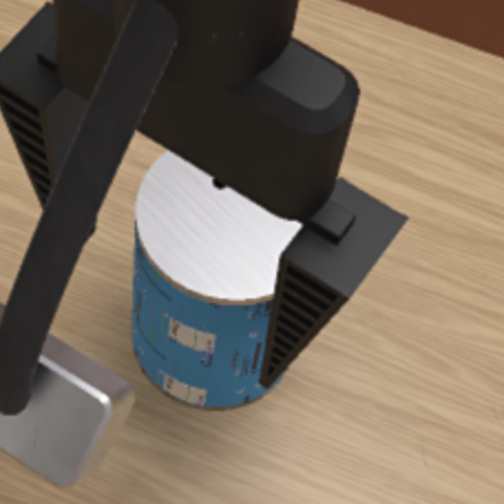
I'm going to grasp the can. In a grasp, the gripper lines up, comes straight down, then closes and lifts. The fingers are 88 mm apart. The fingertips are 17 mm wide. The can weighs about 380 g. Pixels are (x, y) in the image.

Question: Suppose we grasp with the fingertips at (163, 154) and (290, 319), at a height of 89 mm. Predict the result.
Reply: It's held firmly, and lifts cleanly.
